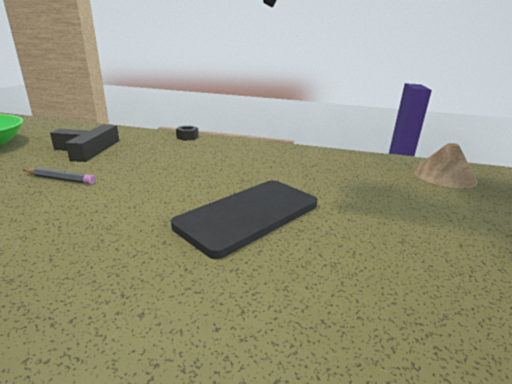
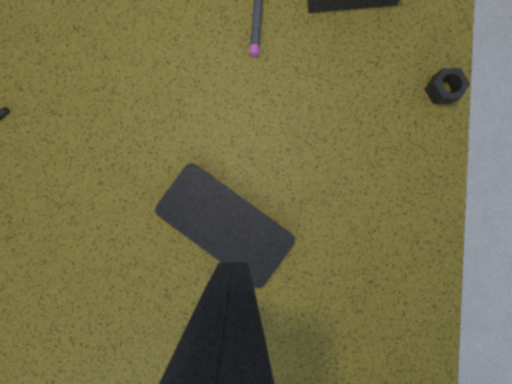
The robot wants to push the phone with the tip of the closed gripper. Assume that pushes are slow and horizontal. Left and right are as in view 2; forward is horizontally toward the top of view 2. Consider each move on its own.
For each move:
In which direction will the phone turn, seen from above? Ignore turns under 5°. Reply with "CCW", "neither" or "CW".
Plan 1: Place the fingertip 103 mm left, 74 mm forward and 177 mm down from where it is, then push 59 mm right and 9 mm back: CW
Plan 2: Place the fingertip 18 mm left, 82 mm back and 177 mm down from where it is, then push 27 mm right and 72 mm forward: CCW
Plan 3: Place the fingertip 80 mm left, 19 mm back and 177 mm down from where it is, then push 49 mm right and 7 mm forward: CCW
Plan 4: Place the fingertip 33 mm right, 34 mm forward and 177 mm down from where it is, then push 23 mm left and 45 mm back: CW
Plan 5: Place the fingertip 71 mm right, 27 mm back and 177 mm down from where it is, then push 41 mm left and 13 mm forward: neither
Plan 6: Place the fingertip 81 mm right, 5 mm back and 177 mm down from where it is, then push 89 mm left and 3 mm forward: CW
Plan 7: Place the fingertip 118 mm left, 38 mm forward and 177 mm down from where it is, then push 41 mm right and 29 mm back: CCW
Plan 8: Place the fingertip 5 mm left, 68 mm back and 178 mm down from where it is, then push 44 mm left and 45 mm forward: neither
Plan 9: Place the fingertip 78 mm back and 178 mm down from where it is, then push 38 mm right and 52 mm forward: CCW
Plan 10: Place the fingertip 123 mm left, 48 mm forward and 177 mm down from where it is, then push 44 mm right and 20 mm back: neither
